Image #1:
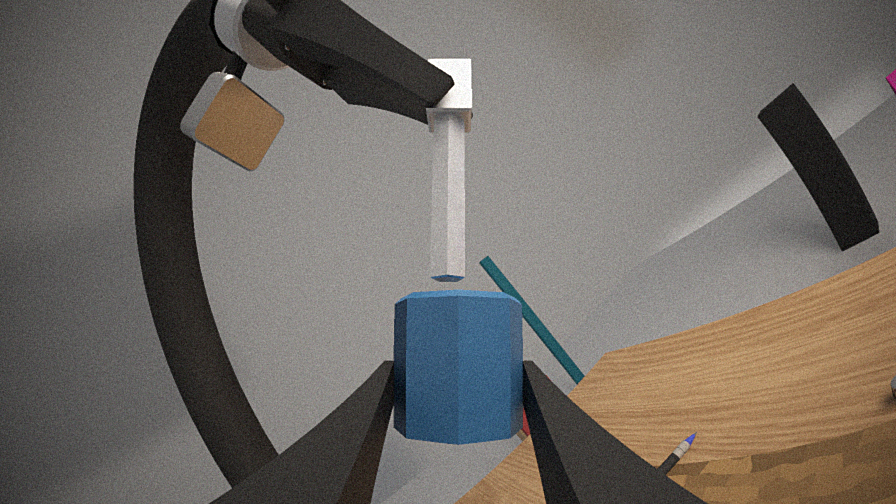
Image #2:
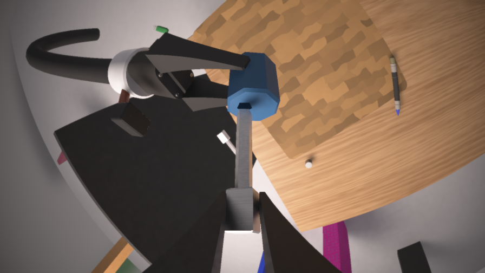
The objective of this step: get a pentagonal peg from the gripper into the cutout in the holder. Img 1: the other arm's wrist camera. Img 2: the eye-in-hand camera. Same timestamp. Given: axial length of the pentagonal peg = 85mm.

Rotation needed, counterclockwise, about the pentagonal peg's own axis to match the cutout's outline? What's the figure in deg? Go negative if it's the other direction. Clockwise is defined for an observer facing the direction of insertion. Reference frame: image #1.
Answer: 0

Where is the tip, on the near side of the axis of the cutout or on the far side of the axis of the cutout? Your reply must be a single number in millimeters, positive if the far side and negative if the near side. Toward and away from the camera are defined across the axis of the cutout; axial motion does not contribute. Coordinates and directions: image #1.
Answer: 0.0

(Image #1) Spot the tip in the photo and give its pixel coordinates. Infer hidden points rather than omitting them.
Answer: (447, 279)

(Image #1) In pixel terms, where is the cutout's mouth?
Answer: (447, 295)

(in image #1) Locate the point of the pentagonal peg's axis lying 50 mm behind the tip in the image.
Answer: (449, 142)

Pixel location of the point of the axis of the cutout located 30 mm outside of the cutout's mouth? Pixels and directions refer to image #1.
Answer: (448, 206)

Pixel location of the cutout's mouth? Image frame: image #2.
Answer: (244, 106)

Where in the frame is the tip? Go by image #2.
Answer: (244, 112)

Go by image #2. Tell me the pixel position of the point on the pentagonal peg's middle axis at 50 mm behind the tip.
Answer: (243, 177)

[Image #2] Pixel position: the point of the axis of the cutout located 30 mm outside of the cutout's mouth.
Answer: (244, 141)

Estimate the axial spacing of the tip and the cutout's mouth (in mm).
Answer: 5.2 mm

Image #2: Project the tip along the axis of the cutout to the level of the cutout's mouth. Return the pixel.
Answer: (244, 106)

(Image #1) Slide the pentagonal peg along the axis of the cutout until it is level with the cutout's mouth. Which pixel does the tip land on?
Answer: (447, 295)

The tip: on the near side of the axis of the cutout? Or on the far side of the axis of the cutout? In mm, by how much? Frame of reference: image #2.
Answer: Near side, 0.1 mm
